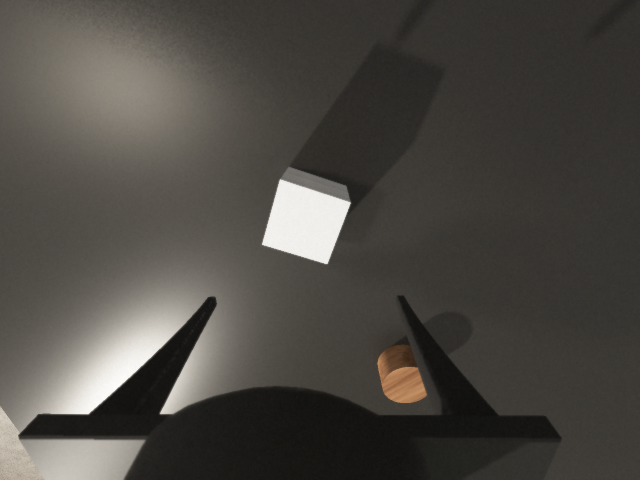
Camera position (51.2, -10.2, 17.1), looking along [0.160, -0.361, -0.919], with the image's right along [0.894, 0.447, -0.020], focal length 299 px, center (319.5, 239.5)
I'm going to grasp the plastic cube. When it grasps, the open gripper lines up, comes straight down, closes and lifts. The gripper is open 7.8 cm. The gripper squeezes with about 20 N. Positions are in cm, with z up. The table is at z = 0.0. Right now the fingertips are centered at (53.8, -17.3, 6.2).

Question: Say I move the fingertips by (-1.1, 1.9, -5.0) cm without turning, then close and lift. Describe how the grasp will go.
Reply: It's held firmly, and lifts cleanly.
